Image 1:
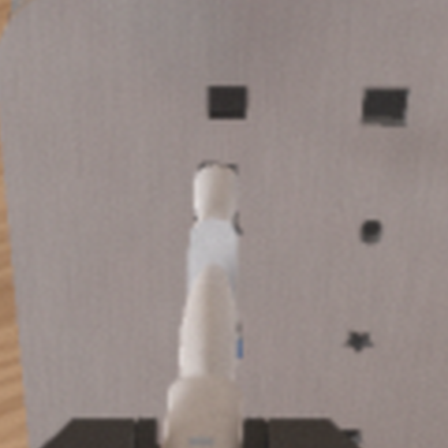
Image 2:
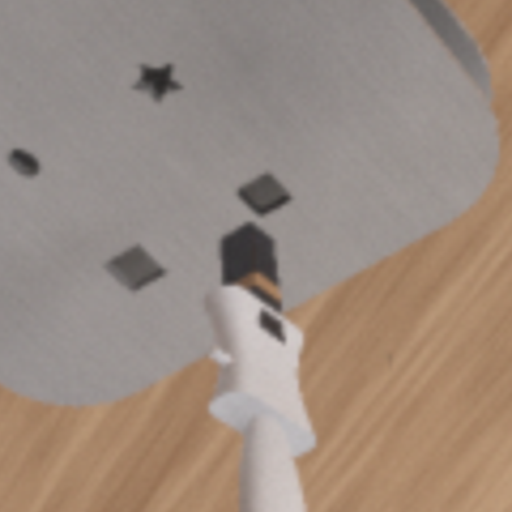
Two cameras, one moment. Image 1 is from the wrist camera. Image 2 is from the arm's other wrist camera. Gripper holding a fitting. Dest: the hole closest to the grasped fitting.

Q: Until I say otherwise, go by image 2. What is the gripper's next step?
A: Tilt the fitting's tail end 8 degrees to the left and 9 degrees nearer to the camera, pivoting on its leading end. Shift the fitting 1.5 mm to the right and 2.9 mm further from the camera. Then push it straight in.
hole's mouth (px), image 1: [227, 102]
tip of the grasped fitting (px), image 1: [218, 180]
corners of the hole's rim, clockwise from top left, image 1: [206, 84], [248, 85], [246, 120], [206, 119]
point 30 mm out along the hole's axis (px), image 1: [222, 269]
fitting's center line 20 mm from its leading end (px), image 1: [213, 265]
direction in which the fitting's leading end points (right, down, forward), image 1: [0.03, -0.39, 0.92]
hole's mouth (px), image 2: [264, 195]
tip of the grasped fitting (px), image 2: [246, 239]
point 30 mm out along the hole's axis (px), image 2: [248, 391]
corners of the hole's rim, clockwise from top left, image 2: [233, 191], [268, 171], [294, 198], [260, 218]
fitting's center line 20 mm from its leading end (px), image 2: [261, 398]
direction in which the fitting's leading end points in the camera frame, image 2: [-0.17, -0.66, 0.73]
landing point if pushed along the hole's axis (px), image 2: [252, 174]
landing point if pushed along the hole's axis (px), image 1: [219, 124]
